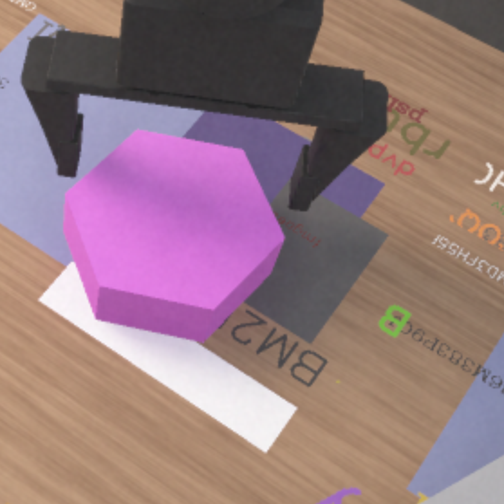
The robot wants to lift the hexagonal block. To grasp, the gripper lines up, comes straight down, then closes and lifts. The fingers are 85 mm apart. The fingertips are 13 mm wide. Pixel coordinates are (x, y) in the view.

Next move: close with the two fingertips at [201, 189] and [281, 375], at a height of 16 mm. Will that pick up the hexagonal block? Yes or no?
No
